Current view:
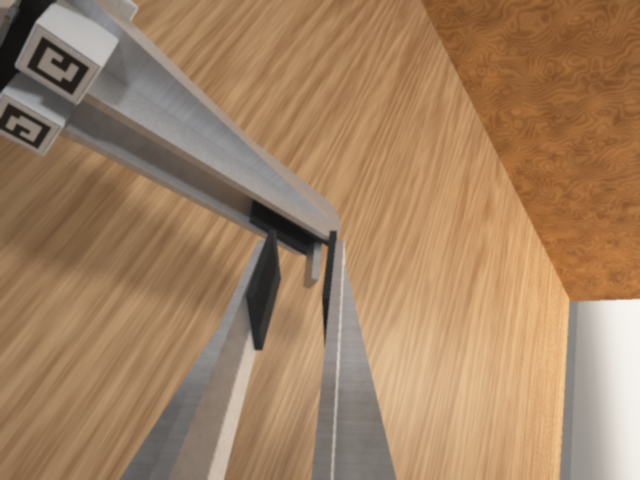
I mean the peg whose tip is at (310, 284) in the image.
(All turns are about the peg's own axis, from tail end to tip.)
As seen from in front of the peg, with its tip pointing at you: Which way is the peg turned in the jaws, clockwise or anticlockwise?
anticlockwise
